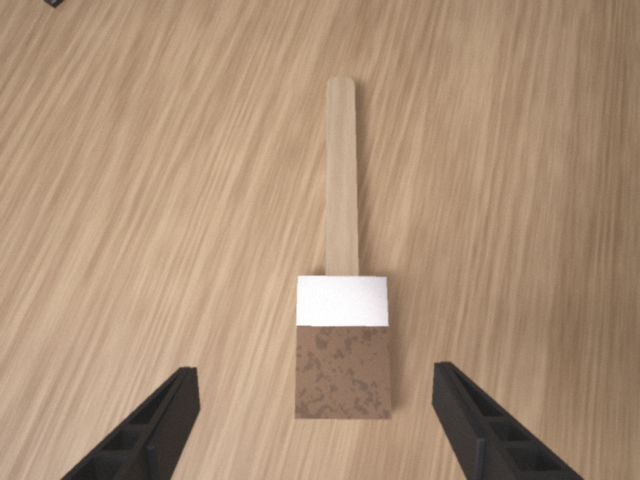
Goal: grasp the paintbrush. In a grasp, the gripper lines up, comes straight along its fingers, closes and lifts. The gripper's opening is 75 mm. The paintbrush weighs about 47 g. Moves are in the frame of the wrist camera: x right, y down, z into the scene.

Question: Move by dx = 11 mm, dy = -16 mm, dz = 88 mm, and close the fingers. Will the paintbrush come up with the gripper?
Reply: Yes

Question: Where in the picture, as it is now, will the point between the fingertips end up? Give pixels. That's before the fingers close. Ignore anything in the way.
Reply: [338, 296]

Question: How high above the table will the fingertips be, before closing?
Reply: 8 mm

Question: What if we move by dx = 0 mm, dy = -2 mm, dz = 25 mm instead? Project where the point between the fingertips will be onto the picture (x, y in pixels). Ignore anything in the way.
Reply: [316, 356]

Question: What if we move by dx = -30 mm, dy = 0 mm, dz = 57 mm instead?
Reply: [254, 340]
